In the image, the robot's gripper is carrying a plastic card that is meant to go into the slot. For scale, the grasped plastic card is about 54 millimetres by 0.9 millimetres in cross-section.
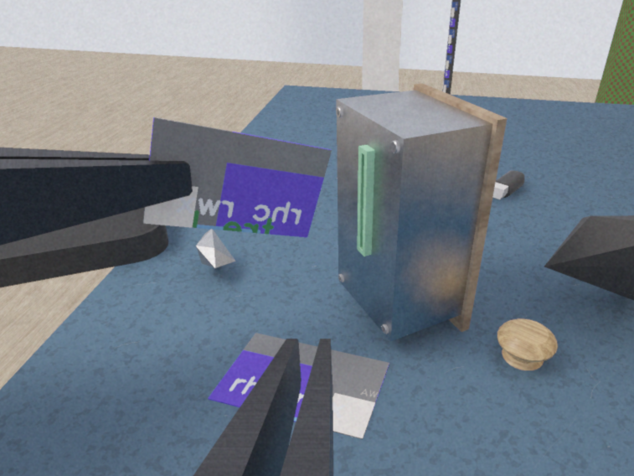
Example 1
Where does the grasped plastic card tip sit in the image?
[319, 195]
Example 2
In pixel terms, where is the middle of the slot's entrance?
[361, 204]
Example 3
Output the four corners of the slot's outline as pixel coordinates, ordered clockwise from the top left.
[361, 153], [364, 155], [362, 249], [359, 247]
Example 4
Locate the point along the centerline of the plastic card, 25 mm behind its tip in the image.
[274, 189]
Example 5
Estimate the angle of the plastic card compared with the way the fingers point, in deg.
14
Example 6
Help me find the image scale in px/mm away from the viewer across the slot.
0.8
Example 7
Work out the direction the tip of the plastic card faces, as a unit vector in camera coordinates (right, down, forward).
[0.87, 0.06, 0.48]
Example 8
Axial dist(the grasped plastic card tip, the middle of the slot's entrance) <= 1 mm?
no
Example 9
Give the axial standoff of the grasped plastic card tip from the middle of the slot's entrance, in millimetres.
14.8
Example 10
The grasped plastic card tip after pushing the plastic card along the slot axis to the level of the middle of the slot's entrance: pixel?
[343, 190]
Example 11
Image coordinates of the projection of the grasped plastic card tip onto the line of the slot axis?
[336, 209]
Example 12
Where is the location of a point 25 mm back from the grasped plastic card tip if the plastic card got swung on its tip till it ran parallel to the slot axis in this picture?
[275, 204]
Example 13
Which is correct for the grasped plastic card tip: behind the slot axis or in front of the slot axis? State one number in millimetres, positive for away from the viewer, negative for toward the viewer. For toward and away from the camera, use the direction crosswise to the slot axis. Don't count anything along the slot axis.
20.2
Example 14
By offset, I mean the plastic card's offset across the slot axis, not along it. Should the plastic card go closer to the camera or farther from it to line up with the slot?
Closer
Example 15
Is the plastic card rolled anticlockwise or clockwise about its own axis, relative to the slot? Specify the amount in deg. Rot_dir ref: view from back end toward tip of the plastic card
3° clockwise
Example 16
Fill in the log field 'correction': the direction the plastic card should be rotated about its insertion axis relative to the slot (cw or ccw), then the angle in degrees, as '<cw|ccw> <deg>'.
ccw 3
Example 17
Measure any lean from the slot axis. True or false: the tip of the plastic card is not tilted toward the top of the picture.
True
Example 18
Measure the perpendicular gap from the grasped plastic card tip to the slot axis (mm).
22.3
